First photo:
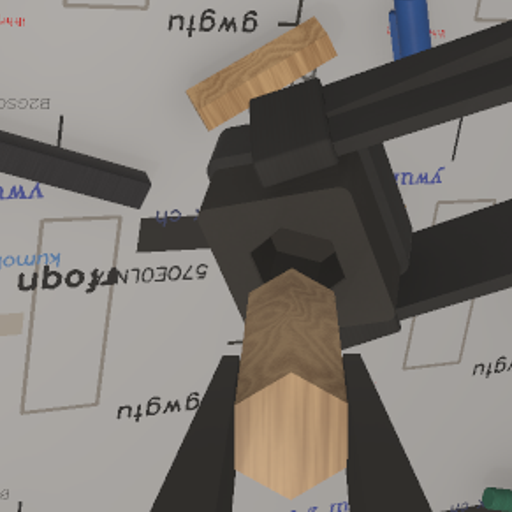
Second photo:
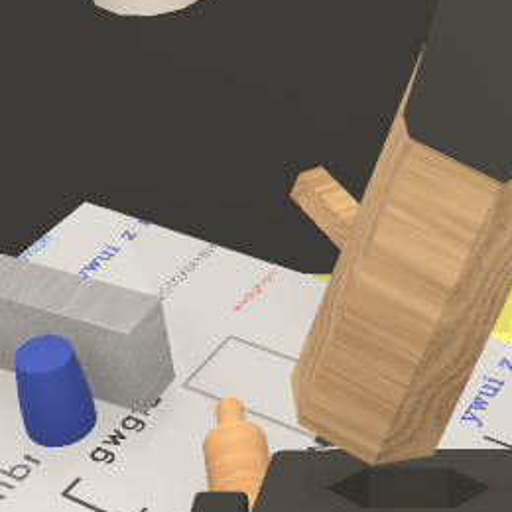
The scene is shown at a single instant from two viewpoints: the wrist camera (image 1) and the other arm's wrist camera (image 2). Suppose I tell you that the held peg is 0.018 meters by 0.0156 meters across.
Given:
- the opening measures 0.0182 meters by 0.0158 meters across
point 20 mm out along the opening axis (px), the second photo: (406, 304)
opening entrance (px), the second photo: (408, 485)
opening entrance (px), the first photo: (297, 266)
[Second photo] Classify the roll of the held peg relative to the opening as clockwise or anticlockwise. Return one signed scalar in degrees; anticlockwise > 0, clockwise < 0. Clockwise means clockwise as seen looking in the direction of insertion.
-17
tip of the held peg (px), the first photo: (291, 316)
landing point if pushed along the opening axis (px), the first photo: (298, 288)
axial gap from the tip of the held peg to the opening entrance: 7.4 mm
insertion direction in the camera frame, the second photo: [0.02, 0.99, 0.14]
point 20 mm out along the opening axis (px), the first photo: (278, 347)
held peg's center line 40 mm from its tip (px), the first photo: (291, 407)
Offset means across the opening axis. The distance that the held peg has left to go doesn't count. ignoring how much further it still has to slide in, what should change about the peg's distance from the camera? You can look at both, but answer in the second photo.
make it closer
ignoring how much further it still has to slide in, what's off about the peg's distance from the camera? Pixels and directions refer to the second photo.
it's too far
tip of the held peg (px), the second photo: (360, 416)
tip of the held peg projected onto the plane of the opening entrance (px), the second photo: (361, 481)
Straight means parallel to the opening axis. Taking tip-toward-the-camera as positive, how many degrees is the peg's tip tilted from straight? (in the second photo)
-18 degrees
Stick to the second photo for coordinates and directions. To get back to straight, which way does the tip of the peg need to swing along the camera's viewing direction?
Toward the camera
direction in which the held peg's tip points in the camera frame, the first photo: [-0.06, -0.04, 1.00]
